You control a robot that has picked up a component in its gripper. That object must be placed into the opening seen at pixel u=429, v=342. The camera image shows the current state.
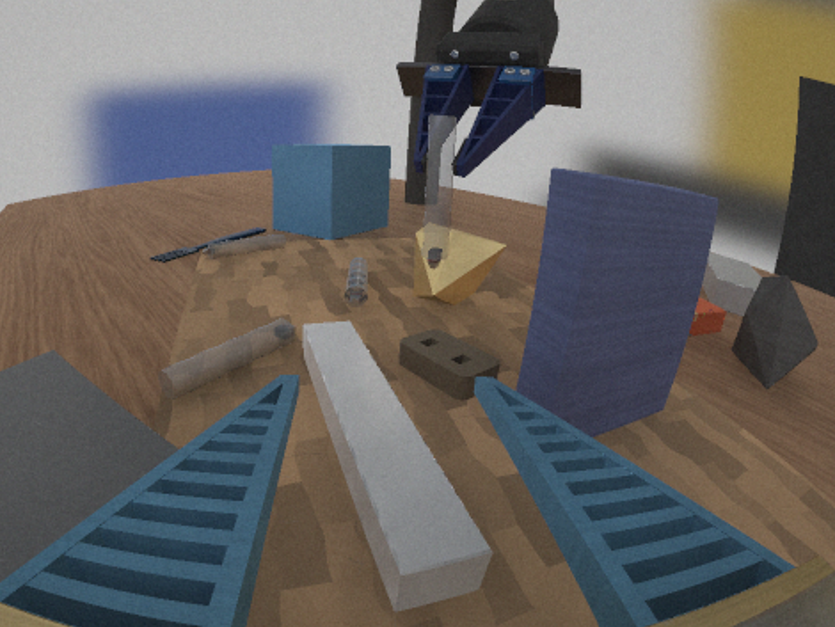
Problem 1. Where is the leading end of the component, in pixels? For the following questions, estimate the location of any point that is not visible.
(433, 267)
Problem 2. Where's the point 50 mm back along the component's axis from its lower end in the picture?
(440, 160)
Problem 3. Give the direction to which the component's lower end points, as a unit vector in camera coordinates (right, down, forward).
[-0.01, 0.90, 0.44]
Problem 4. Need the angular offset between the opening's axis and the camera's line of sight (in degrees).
65°
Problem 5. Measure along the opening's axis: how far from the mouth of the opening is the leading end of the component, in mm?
24.1 mm
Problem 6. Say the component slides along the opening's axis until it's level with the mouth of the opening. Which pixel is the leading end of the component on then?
(429, 315)
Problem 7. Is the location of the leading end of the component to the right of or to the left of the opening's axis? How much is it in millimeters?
Left, 1.3 mm
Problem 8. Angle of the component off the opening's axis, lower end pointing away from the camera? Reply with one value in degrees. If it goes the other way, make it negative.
3
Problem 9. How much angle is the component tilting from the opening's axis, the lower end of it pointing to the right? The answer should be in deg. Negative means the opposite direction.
0
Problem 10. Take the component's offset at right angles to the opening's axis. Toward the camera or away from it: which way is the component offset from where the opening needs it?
Away
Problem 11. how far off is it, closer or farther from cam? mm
farther, 30.9 mm
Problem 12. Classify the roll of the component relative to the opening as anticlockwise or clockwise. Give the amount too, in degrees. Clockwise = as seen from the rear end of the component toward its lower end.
Unclear from this view: somewhere between 1° anticlockwise and 59° anticlockwise. I'd look again from closer, or from another side.
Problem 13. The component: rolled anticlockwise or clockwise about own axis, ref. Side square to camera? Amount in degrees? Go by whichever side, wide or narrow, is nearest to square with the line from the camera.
Unclear from this view: probably between 45° clockwise and 13° anticlockwise. I'd look again from closer, or from another side.
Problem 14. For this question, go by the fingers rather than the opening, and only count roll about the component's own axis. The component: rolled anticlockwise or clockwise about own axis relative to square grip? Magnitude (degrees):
Can't tell exactly from this view: somewhere between 23° clockwise and 35° anticlockwise. A closer look or another angle would help.
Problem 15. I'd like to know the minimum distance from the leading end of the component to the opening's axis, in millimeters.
30.9 mm
